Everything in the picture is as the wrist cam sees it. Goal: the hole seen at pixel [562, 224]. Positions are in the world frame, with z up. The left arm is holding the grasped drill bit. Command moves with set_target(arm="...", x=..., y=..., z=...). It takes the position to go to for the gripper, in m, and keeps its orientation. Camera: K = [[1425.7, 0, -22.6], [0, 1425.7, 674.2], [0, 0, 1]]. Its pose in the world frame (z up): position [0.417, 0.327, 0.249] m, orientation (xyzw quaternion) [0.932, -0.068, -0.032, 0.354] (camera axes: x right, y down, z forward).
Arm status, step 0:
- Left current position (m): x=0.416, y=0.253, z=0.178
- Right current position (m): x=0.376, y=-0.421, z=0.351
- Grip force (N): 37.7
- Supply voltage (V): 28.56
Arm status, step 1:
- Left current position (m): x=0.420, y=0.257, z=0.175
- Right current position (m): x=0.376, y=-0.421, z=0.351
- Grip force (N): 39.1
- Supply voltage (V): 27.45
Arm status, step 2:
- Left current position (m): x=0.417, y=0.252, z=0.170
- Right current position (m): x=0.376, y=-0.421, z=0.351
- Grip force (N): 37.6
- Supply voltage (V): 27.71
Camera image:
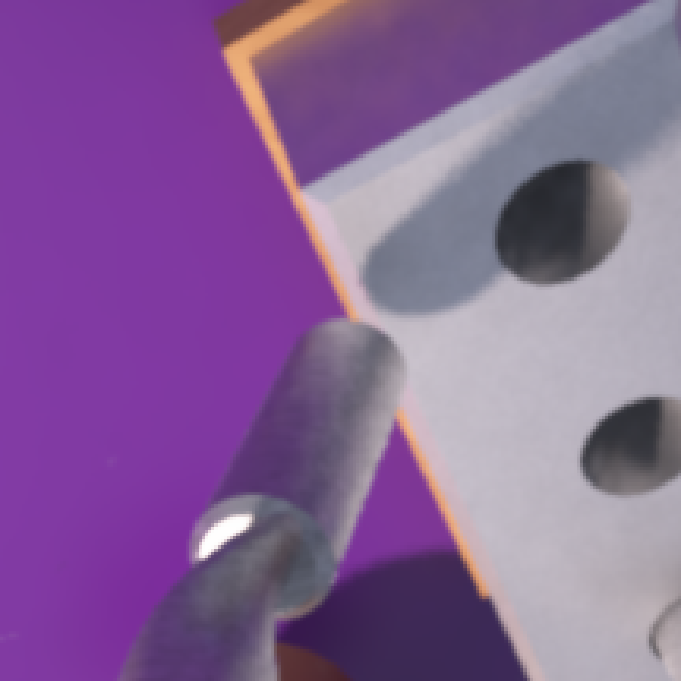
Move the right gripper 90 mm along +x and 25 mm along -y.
set_target(arm="right", x=0.466, y=-0.446, z=0.351)
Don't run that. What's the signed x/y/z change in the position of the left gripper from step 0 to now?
x=0.001, y=-0.001, z=-0.008
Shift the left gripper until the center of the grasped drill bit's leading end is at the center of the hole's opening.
set_target(arm="left", x=0.442, y=0.259, z=0.157)
